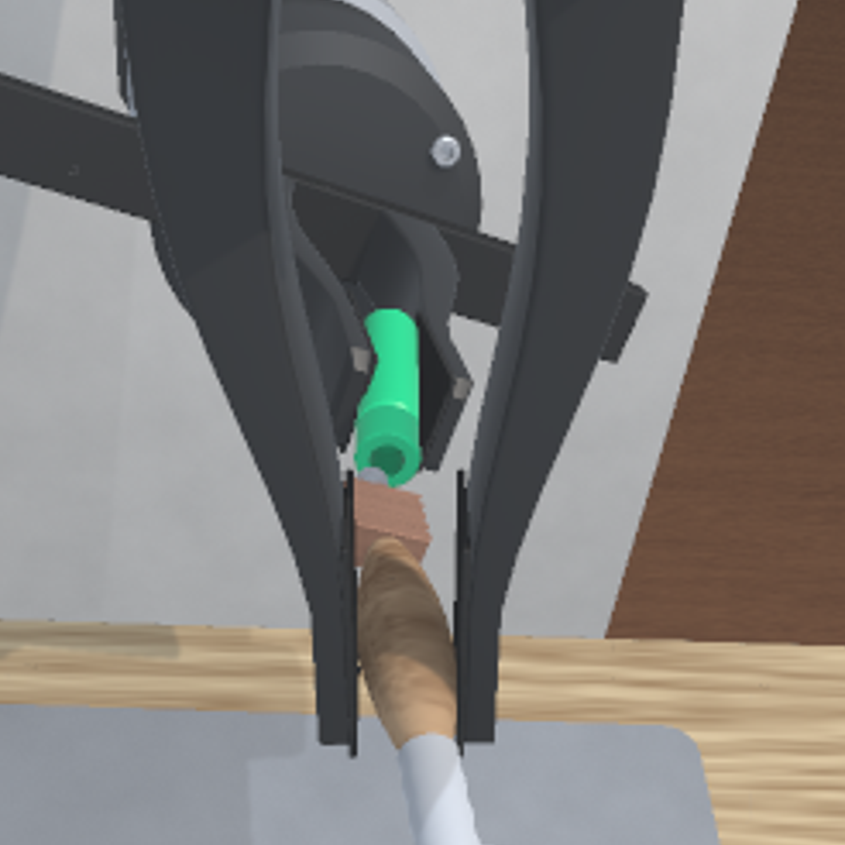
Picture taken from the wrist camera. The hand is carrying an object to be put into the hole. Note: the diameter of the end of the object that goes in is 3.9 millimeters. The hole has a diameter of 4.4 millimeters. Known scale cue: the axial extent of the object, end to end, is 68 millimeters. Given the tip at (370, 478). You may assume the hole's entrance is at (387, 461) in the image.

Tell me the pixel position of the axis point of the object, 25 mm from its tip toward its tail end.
(395, 600)

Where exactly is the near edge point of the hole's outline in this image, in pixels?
(387, 445)

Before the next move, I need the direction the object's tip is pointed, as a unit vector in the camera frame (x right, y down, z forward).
[-0.14, -0.66, 0.74]

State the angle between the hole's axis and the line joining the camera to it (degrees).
31 deg

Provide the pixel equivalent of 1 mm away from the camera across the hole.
7.0

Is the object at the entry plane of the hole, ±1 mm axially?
No

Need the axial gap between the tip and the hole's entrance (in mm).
7 mm

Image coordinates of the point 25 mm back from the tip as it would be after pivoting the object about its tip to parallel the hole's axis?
(366, 601)

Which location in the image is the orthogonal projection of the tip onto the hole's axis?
(386, 489)

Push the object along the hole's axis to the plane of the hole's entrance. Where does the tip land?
(371, 451)

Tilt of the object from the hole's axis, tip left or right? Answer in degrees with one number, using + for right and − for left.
-7

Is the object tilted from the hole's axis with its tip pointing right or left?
Left

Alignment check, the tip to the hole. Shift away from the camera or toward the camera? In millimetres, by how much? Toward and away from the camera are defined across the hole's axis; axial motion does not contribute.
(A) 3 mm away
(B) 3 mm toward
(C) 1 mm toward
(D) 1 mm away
D

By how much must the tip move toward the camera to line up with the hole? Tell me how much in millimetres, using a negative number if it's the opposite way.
-1

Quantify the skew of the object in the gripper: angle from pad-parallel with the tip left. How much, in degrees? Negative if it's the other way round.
+7
